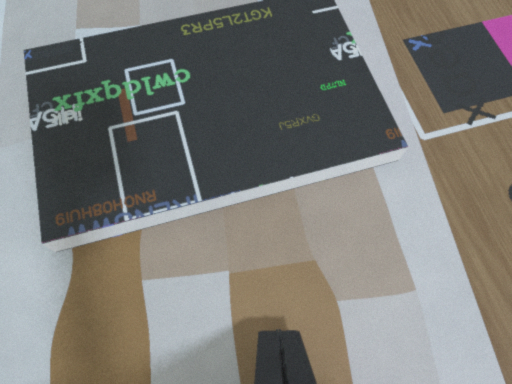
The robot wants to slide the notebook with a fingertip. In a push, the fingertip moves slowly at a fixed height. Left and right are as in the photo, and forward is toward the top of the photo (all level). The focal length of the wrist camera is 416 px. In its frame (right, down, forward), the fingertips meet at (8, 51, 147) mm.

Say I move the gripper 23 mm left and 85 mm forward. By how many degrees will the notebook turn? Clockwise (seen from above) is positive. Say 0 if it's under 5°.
0
